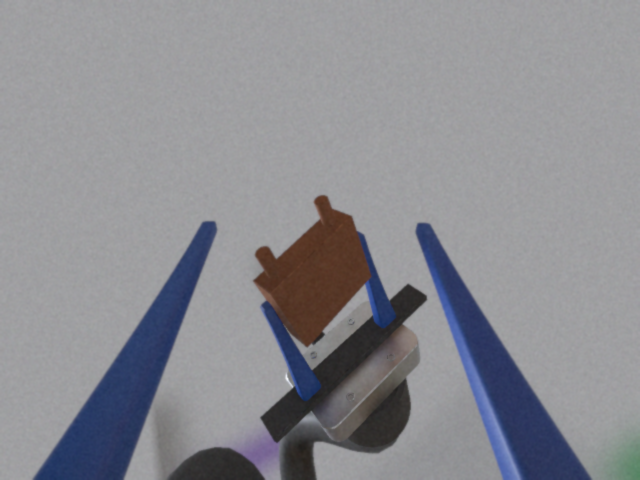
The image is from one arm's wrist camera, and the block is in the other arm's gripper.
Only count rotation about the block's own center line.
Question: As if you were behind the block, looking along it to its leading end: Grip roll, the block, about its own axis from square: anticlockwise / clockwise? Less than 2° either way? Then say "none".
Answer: Clockwise
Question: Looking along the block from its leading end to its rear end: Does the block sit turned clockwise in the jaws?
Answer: No
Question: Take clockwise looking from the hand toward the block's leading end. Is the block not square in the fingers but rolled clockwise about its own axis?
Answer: Yes
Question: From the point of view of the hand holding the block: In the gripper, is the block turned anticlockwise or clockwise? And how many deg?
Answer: Clockwise, 7°
